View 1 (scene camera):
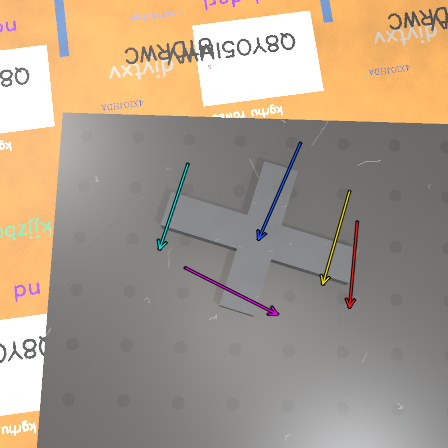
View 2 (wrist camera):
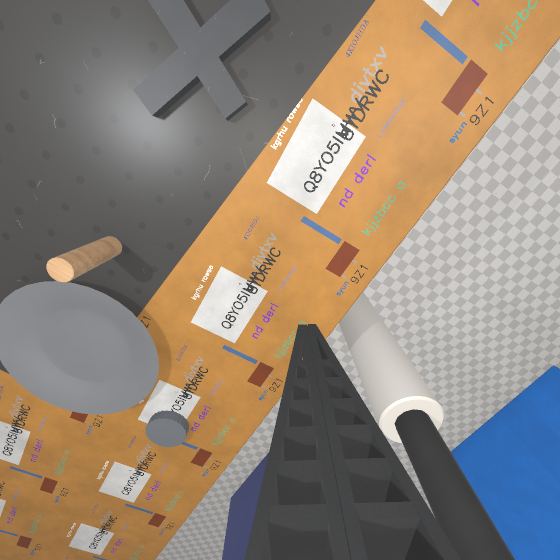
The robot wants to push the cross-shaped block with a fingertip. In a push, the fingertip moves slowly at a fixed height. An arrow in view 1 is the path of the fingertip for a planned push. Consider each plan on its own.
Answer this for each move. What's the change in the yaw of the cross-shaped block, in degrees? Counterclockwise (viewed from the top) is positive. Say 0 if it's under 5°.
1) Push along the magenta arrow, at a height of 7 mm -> 36
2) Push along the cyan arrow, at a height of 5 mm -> 30
